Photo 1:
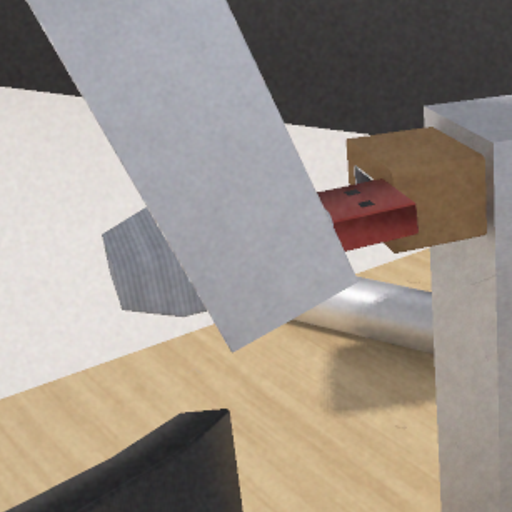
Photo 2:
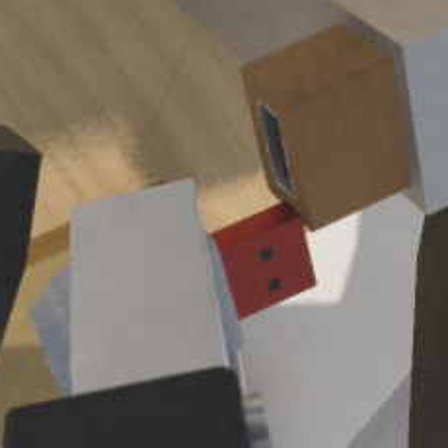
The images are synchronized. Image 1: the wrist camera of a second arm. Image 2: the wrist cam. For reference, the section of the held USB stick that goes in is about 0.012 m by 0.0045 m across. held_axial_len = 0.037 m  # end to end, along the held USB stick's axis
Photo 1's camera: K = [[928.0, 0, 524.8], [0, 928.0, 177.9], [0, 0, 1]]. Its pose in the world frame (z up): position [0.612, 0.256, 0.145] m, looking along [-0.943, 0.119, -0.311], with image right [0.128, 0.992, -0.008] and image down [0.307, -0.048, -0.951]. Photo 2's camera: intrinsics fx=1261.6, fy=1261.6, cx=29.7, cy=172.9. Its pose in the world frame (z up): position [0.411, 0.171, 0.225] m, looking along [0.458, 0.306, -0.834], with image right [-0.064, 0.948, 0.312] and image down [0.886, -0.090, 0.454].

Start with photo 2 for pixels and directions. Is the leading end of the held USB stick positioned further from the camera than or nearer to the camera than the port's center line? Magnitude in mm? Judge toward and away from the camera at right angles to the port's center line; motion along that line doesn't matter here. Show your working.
Photo 2: tip at (302, 242), port at (276, 149)
Photo 1: tip at (400, 205), port at (370, 193)
Let g be the gap along the axis, d the offset away from photo 2's camera, and s the offset downward in photo 2
s ≈ 12.2 mm
In photo 2 it looks 2.1 mm out along the axis: 0.95 g + 0.3 d - 0.01 s = 2.1
In photo 1 it looks 2.2 mm across the axis (down is positive): 0.94 d - 0.33 s = 2.2
Solving: g = 0.2 mm, d = 6.6 mm
Answer: Further, 6.6 mm

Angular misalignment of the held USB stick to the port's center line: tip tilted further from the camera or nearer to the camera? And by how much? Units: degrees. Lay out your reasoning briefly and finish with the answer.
If it were straight, the held USB stick would be seen about 73° from end-on
It's seen about 76° from end-on
Its back end leans 76 - 73 = 3° further from the camera, so its tip points nearer to the camera
Answer: Nearer, 3°

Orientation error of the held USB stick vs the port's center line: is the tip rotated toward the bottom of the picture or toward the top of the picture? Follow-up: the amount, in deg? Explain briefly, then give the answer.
Tip at (302, 242)
30 mm back along its center line: (92, 335)
If it were straight, that would be at (95, 339)
The difference has a component of 4.3 px toward the top of the picture
At about 7.88 px/mm, that's 4.3 / 7.88 = 0.5 mm
Its back end leans asin(0.5 / 30) = 1° that way, so its tip points toward the bottom of the picture
Answer: Down, 1°
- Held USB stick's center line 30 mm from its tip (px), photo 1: (169, 257)
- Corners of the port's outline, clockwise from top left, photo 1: (355, 166), (383, 189), (385, 222), (357, 197)
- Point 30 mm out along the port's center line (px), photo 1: (156, 230)
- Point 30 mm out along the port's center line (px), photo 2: (62, 247)
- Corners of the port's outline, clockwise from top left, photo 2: (258, 100), (277, 117), (295, 198), (276, 179)
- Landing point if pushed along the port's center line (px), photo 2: (304, 241)
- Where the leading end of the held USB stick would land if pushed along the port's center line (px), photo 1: (402, 204)

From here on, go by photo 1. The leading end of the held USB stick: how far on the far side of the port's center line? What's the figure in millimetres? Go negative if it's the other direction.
-13.6
